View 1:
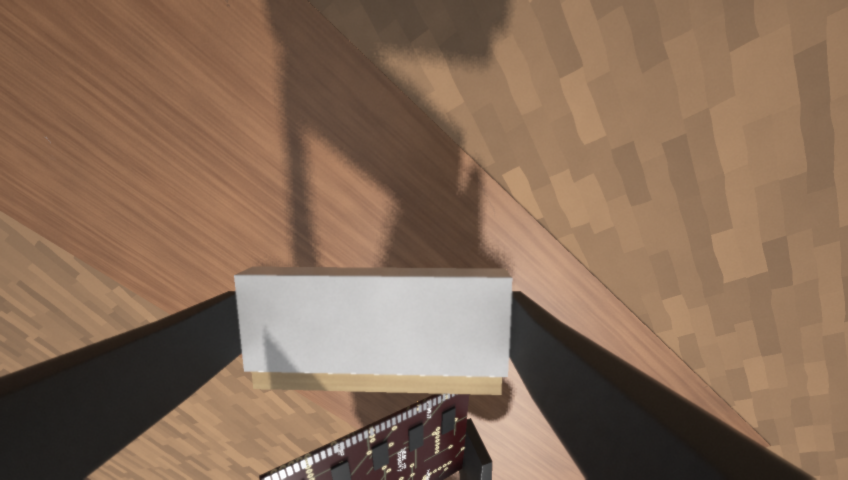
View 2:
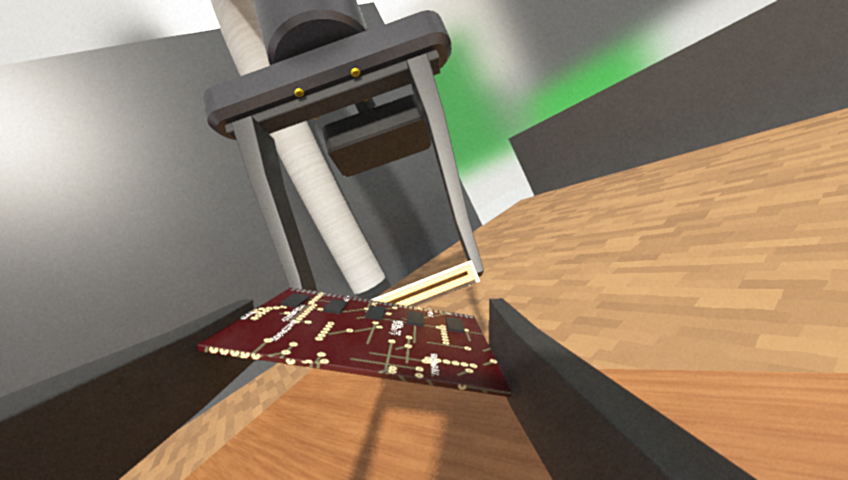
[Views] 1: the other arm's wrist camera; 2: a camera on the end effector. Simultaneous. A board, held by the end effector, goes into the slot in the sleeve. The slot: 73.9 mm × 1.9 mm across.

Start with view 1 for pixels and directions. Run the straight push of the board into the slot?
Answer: No. Tilt the board's tail end 2.2 degrees left and 16.9 degrees closer to the camera, pivoting on its leading end. Turn it 30.6 degrees counterclockwise, as seen from its tail end. Then push it straight in.
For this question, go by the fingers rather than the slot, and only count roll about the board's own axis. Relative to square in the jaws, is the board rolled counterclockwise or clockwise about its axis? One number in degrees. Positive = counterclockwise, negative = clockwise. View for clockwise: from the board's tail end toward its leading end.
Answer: -9.3
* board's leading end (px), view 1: [378, 421]
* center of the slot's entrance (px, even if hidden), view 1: [377, 385]
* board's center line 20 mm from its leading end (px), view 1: [381, 457]
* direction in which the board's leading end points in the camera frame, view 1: [0.00, -0.89, -0.46]
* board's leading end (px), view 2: [382, 303]
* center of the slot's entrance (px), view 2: [388, 303]
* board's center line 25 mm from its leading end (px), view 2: [374, 324]
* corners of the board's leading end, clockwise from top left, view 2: [294, 287], [470, 314], [469, 318], [293, 291]
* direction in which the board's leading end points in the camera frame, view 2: [-0.01, -0.09, 1.00]
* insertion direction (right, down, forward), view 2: [0.08, 0.19, 0.98]
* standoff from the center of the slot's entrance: 13.5 mm
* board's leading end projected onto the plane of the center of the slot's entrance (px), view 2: [388, 303]
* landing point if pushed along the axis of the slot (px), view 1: [377, 385]
